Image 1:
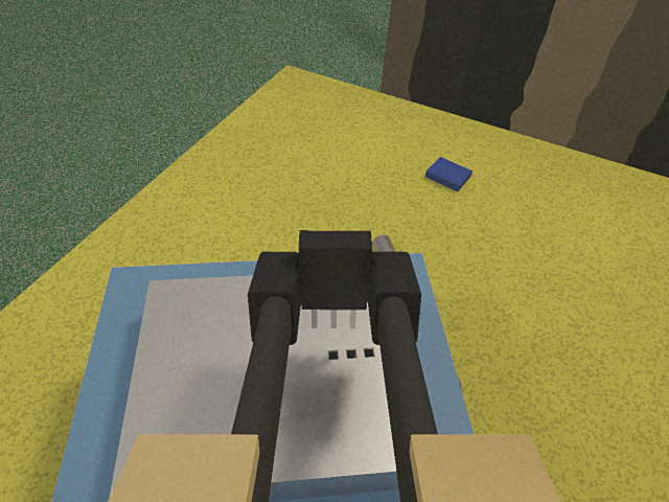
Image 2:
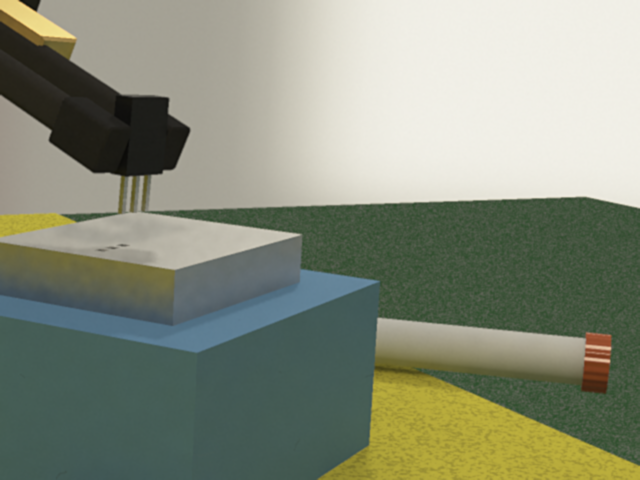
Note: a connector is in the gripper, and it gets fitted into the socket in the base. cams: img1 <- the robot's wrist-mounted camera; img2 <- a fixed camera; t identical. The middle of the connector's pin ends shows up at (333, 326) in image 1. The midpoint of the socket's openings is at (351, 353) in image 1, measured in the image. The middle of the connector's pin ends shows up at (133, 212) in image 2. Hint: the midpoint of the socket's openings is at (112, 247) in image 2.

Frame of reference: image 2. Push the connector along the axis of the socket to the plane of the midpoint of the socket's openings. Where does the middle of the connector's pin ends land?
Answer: (132, 246)
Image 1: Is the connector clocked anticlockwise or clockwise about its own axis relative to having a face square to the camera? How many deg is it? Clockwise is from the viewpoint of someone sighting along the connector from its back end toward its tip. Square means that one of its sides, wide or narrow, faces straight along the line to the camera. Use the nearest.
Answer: 1° anticlockwise
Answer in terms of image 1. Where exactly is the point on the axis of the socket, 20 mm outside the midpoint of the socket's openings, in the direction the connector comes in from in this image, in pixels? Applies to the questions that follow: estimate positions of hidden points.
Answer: (357, 313)
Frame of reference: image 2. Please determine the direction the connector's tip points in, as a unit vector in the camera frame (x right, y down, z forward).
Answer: [-0.11, 0.98, 0.16]
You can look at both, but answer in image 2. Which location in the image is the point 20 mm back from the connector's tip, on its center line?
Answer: (139, 142)
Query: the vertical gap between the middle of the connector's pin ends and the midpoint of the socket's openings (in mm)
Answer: 9.9
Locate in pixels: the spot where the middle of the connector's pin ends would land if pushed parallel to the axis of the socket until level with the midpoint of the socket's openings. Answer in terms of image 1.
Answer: (331, 345)
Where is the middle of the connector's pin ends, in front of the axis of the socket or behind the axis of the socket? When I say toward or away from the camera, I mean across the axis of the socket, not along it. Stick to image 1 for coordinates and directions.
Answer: Behind
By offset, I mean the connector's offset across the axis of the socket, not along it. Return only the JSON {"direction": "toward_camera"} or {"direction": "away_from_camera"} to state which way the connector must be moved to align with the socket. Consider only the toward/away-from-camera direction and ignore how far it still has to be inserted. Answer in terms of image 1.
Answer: {"direction": "toward_camera"}
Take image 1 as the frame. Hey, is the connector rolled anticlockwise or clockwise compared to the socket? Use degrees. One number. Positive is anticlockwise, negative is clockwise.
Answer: -6
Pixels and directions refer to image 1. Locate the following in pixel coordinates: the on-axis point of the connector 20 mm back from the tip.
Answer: (334, 277)
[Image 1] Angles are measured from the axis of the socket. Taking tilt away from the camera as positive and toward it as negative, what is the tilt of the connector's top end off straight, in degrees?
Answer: +2°
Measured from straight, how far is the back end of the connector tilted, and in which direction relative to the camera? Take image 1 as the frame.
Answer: 2°, away from the camera
